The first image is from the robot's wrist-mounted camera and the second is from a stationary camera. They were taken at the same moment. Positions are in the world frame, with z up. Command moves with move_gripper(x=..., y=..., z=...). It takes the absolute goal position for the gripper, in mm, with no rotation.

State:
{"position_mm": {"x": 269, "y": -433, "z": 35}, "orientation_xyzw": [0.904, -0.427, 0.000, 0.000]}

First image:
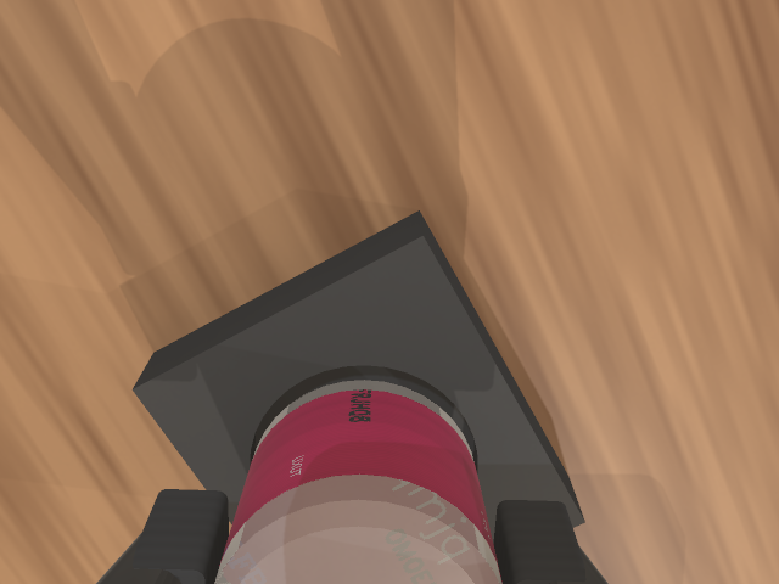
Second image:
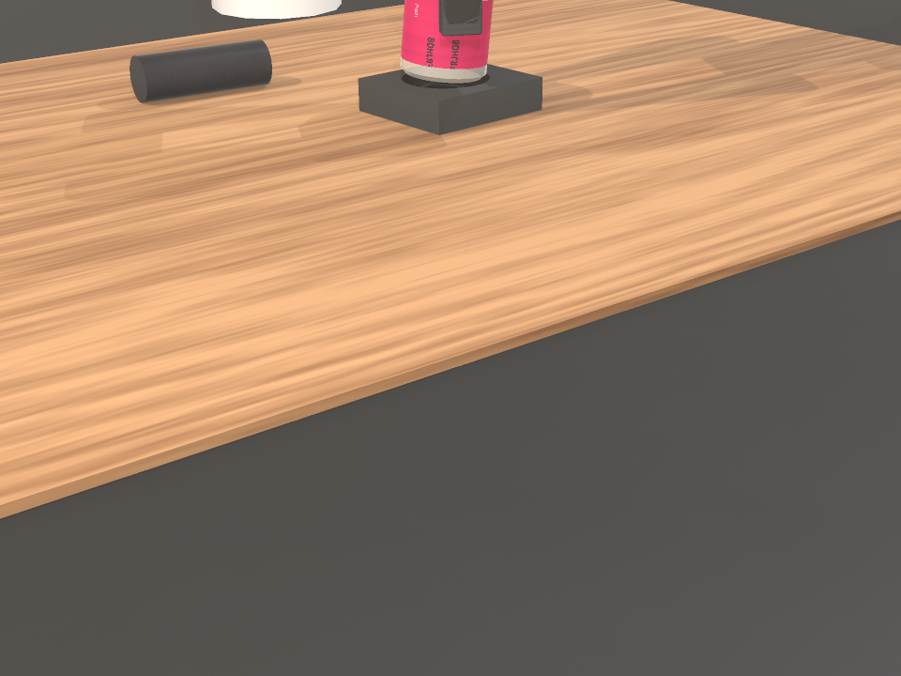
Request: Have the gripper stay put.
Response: move_gripper(x=269, y=-433, z=35)
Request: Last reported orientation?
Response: [0.904, -0.427, 0.000, 0.000]
